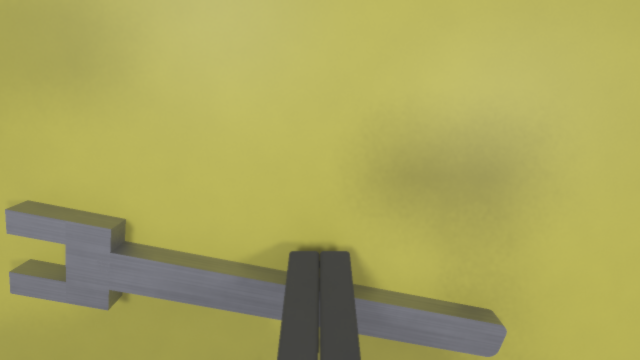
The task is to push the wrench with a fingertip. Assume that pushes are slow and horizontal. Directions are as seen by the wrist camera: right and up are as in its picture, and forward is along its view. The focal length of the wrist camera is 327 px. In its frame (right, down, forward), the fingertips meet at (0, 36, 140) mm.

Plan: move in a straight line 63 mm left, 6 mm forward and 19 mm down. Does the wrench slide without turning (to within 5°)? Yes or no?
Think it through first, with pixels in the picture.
The push goes from (319, 263) to (177, 302).
In the picture, it goes mostly left.
The center of mass is at (245, 288).
The push's line passes through the center of mass.
Pushing left, through the center of mass, slides it with almost no turn.
Answer: Yes
